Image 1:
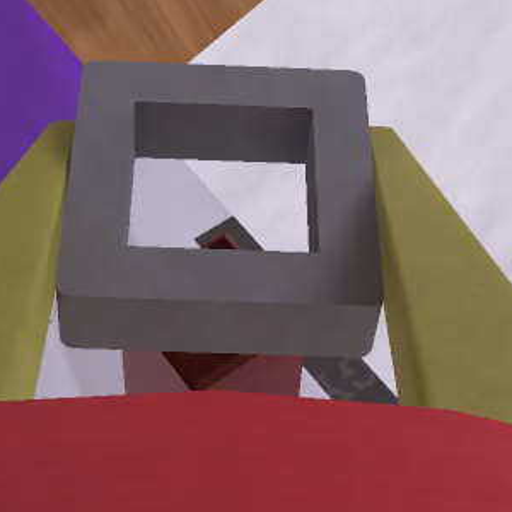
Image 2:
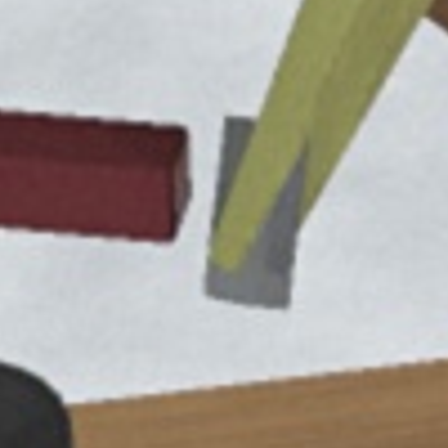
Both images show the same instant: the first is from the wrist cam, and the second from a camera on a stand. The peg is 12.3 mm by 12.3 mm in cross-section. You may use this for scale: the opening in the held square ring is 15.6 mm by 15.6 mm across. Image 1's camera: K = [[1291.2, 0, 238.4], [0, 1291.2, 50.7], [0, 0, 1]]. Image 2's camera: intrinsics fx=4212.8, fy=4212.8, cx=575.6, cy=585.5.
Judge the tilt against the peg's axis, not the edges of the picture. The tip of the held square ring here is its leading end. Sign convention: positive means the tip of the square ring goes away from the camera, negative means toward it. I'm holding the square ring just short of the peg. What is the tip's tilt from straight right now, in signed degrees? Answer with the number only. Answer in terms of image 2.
1.8
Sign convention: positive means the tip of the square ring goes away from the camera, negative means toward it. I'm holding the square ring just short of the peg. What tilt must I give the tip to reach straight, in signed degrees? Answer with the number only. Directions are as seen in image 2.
-1.8
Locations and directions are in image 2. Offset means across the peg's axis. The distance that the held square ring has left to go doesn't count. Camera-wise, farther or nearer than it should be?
Nearer
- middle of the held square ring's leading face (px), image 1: [218, 228]
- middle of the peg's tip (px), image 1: [211, 305]
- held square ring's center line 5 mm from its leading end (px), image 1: [221, 192]
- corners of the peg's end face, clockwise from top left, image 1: [128, 293], [224, 236], [296, 317], [197, 380]
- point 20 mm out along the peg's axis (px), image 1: [213, 166]
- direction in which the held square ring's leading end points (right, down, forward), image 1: [-0.05, 0.71, 0.70]
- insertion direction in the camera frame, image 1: [-0.02, 0.69, 0.72]
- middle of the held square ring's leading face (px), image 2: [231, 211]
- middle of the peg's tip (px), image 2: [183, 185]
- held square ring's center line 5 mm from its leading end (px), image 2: [265, 215]
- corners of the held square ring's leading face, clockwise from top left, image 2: [223, 113], [259, 130], [238, 305], [201, 296]
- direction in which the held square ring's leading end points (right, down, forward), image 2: [-0.98, -0.13, 0.12]
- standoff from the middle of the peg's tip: 7.3 mm
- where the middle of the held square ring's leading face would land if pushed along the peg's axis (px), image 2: [180, 207]
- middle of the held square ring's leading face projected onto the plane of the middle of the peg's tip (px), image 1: [218, 275]
